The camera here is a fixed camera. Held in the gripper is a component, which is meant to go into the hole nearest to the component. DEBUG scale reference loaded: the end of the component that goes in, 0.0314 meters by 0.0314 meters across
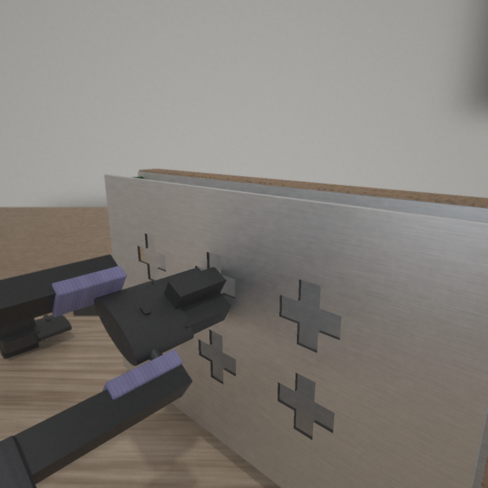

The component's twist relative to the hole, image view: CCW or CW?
CW
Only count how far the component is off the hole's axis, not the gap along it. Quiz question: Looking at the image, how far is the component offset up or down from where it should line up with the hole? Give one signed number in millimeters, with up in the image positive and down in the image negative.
-5.2 mm
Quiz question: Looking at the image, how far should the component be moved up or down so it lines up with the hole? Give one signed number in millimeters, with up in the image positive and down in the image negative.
+5.2 mm
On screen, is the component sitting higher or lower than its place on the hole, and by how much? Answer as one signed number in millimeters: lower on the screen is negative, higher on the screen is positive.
-5.2 mm
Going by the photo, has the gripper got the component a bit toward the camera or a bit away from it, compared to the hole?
A bit away from the camera, 3.1 mm.
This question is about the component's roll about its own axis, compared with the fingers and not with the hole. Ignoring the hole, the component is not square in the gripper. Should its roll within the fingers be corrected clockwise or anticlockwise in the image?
Clockwise
